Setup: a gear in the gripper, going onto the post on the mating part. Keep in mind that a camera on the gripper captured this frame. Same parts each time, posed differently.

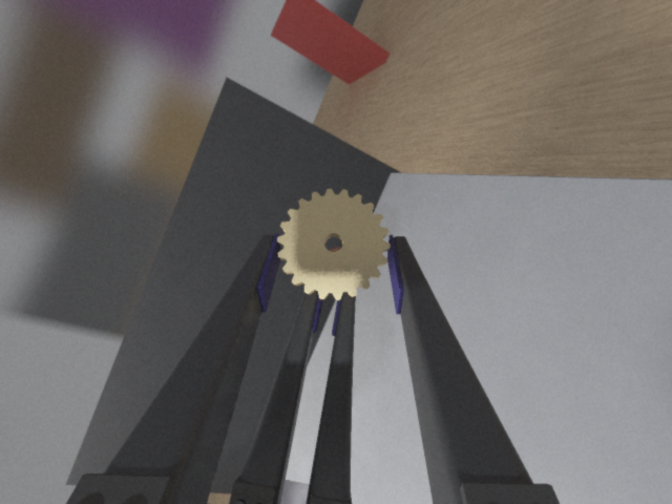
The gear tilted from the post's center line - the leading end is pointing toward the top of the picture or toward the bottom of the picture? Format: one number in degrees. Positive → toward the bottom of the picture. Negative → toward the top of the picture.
-3

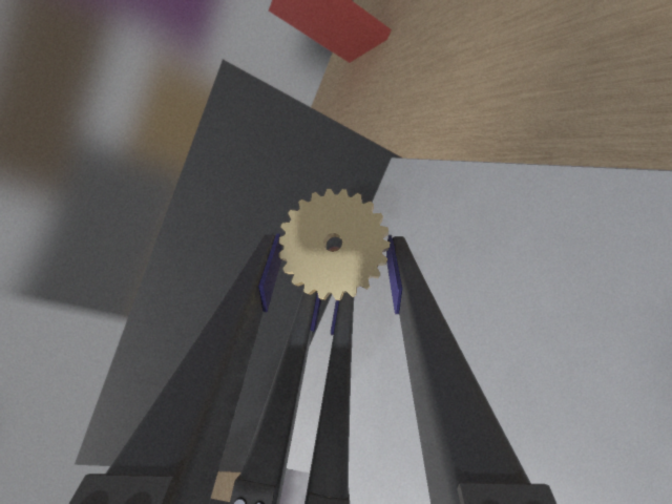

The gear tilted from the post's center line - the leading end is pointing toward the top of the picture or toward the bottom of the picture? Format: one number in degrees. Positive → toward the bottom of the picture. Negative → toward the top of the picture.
1

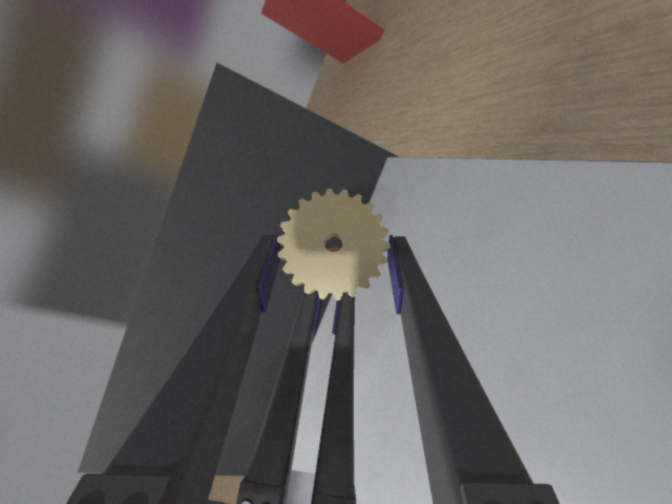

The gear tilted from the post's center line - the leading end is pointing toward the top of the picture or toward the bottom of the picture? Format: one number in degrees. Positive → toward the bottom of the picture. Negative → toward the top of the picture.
0

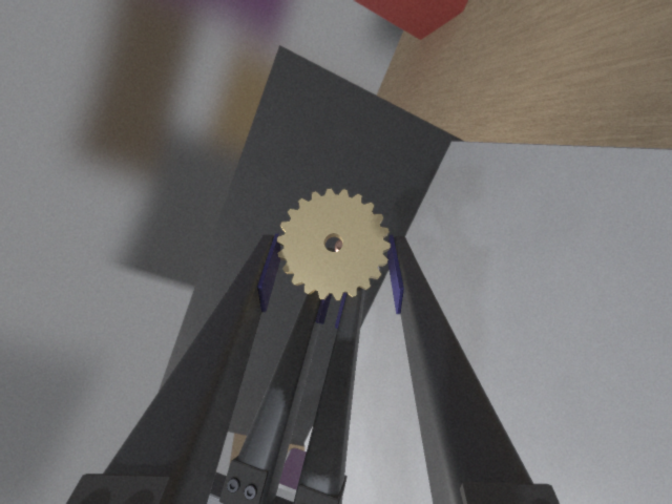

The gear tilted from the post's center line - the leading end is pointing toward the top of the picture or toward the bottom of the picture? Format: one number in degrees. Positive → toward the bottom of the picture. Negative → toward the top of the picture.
2

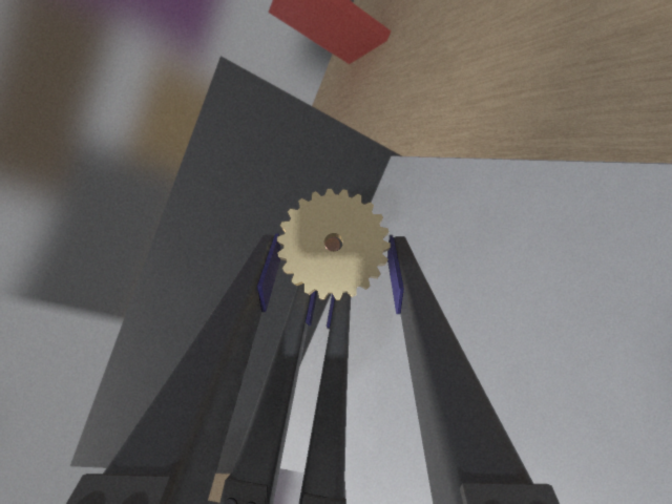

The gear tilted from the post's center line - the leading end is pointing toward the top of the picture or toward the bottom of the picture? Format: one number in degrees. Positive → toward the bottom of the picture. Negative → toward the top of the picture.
1

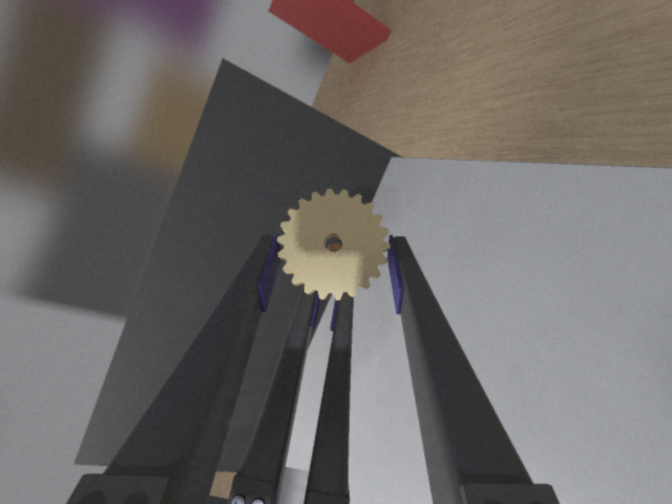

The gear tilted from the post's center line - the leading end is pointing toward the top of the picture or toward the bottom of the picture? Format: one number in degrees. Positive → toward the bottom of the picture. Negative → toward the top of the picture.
0
